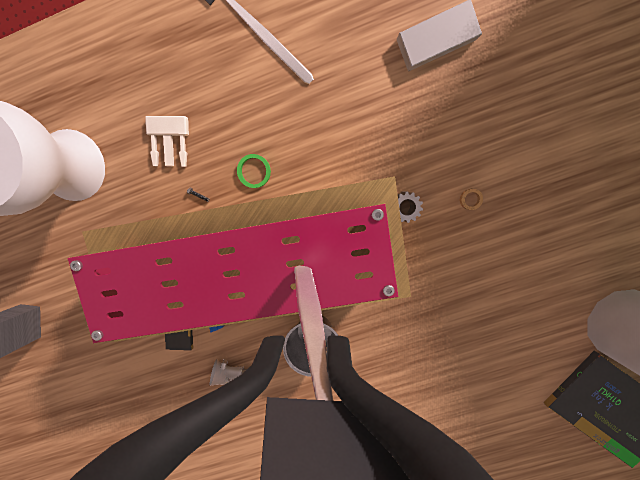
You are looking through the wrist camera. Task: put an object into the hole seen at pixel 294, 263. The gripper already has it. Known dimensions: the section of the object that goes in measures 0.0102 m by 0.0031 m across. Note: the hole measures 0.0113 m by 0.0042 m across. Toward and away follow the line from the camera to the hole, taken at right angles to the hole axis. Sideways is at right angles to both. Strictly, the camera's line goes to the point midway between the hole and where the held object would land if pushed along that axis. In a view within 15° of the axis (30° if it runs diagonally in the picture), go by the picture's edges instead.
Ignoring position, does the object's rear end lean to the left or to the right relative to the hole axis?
right

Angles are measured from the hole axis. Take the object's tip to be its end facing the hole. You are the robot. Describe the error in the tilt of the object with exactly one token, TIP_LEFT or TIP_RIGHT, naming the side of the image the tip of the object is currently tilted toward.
TIP_LEFT

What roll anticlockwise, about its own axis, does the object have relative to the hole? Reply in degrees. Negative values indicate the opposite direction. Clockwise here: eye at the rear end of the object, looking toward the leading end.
-18.3

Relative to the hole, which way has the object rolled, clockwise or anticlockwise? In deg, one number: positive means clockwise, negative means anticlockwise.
18.3

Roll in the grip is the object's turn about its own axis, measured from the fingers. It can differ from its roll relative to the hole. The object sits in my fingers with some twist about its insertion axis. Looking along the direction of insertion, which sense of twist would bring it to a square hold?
Counterclockwise

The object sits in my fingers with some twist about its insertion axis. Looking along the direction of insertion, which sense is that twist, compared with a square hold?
Clockwise

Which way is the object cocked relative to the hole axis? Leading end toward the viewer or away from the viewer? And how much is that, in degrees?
0.7° toward

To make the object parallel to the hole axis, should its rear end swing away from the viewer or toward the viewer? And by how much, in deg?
0.7° toward
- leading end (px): (302, 267)
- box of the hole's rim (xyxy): [285, 259, 304, 267]
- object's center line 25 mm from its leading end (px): (305, 282)
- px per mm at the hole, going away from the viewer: 1.6
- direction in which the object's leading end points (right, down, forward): [-0.10, -0.23, 0.97]
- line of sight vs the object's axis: 18.6°
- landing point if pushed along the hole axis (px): (302, 266)
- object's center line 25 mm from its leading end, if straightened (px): (298, 279)
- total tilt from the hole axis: 8.9°
